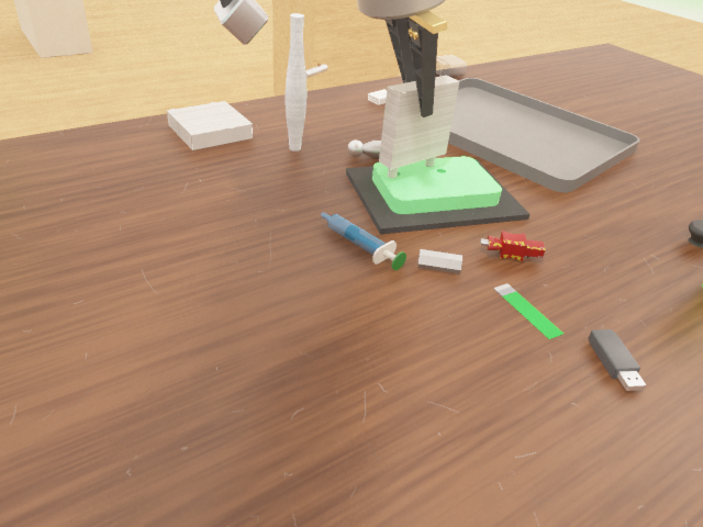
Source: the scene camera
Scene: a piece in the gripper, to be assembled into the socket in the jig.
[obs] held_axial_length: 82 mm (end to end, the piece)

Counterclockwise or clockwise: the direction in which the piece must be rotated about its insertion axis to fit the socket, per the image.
clockwise
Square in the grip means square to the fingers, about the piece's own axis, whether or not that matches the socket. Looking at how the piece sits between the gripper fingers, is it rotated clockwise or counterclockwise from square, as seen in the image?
Counterclockwise
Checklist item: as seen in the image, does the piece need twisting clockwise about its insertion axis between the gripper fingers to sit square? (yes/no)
Yes
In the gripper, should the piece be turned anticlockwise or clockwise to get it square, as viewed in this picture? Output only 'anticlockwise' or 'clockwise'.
clockwise
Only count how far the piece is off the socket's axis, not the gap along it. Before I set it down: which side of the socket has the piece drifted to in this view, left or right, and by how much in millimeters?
Left, 7.0 millimeters
